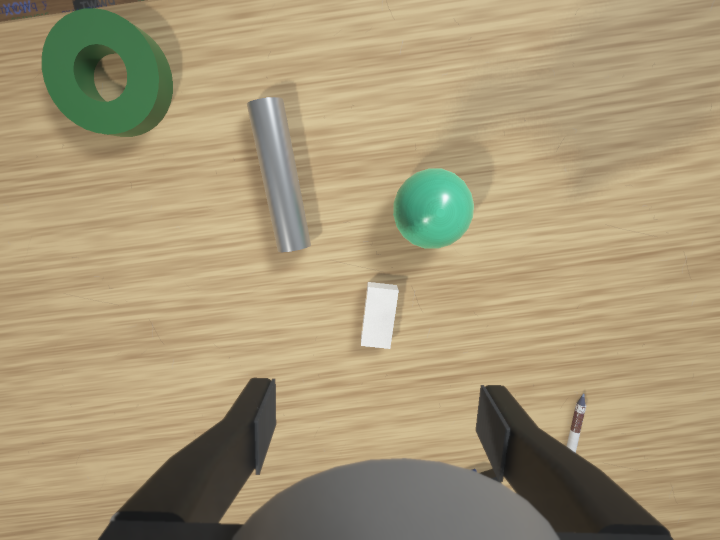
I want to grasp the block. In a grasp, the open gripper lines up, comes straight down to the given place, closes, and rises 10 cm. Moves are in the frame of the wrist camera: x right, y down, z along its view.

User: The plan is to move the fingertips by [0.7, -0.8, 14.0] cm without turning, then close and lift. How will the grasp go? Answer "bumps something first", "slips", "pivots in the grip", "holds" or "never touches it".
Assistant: holds

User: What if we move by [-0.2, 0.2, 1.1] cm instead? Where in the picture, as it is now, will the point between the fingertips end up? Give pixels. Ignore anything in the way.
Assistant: [371, 400]

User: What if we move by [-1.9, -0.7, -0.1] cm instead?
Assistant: [325, 388]

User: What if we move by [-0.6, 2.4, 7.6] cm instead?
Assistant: [361, 401]

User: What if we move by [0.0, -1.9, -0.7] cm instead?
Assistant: [378, 360]

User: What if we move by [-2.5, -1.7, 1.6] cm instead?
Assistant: [317, 350]

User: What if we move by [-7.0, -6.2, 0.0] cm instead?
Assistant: [194, 242]

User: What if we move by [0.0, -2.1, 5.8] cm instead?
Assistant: [372, 327]

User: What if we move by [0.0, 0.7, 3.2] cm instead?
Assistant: [374, 397]
